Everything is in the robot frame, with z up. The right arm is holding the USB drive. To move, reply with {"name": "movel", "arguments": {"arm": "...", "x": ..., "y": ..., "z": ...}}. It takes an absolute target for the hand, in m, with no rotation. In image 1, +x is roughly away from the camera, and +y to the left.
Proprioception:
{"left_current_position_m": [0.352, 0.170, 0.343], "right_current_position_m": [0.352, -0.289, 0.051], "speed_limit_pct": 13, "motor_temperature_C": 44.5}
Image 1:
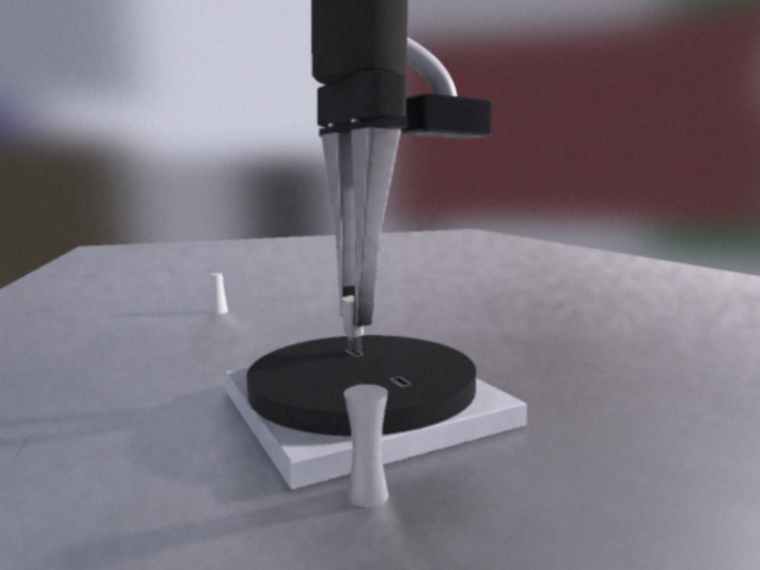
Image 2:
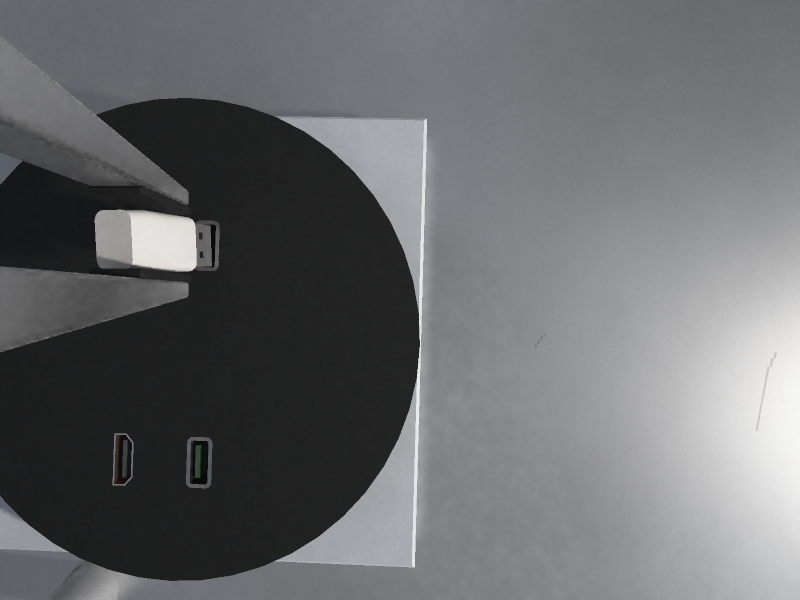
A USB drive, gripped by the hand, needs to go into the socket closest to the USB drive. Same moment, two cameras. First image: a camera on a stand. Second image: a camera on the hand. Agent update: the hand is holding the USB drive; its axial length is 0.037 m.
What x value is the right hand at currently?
0.352 m
